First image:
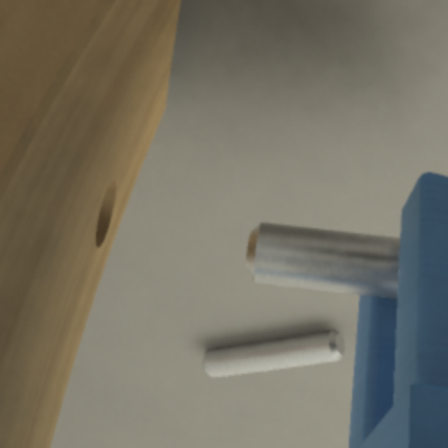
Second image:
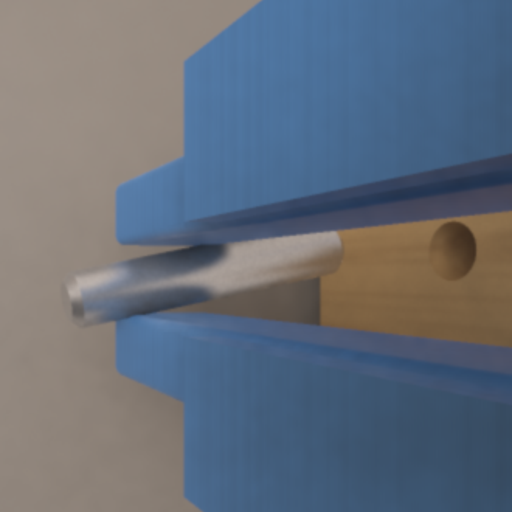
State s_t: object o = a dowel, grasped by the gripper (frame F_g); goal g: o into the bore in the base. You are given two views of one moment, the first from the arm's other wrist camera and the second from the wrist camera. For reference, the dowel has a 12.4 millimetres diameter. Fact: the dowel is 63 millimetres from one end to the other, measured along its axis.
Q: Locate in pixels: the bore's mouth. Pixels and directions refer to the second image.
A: [451, 251]
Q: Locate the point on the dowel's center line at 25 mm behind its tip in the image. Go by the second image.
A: [230, 267]
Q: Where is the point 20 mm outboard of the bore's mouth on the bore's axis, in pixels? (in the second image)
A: [374, 250]
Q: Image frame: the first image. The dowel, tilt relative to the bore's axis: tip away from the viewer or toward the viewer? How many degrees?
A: 9.2° away
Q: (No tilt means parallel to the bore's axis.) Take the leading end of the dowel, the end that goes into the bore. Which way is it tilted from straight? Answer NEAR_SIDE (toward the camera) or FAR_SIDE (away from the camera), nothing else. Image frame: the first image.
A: FAR_SIDE
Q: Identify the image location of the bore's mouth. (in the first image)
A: [106, 214]
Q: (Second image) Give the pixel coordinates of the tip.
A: [331, 245]
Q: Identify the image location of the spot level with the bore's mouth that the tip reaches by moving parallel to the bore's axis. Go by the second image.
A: [450, 246]
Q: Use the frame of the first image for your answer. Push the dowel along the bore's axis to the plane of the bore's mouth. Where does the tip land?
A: [106, 215]
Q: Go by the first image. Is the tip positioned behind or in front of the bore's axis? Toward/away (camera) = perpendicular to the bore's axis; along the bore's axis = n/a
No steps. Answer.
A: Behind
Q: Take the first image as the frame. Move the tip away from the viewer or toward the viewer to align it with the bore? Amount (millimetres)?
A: 1.0 mm toward
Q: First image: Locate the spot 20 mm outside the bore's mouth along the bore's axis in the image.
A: [200, 238]
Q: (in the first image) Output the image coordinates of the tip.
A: [249, 251]
